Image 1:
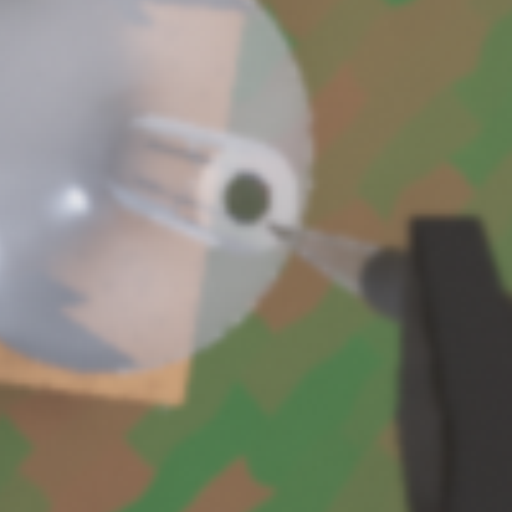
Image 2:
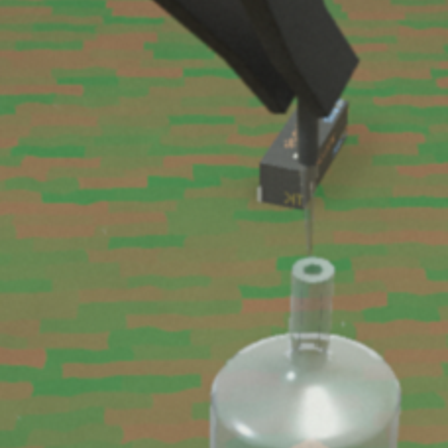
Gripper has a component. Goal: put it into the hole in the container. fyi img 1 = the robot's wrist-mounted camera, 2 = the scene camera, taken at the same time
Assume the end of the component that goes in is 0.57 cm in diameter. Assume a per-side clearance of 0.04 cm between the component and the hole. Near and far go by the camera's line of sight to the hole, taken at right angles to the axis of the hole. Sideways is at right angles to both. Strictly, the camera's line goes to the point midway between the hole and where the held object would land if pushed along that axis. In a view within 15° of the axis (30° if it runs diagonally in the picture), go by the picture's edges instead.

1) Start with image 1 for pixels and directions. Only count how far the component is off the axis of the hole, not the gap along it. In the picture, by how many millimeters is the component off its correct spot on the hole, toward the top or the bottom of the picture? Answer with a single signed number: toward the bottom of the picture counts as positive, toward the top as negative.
+2.2 mm
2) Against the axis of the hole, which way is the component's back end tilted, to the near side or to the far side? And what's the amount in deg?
near side, 3 deg
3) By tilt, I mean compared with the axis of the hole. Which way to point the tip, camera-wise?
Toward the camera.
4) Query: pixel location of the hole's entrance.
(247, 198)
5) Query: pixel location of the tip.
(270, 227)
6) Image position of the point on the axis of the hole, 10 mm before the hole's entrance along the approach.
(281, 209)
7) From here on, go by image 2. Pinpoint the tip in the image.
(309, 256)
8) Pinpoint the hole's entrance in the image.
(313, 269)
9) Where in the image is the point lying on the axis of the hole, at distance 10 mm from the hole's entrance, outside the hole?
(314, 243)
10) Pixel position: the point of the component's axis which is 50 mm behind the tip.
(307, 116)
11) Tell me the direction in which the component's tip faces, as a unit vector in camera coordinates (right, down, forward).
[-0.08, 0.89, 0.45]
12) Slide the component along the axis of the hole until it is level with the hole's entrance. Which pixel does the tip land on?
(308, 273)
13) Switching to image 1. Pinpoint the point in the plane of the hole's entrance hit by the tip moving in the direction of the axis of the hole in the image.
(249, 219)
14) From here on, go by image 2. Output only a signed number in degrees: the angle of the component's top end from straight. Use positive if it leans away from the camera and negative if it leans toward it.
2
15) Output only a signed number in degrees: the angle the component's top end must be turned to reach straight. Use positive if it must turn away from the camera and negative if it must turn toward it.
-2
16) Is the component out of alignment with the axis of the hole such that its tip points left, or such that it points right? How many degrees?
right, 3 deg
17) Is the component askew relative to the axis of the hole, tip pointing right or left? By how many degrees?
right, 3 deg
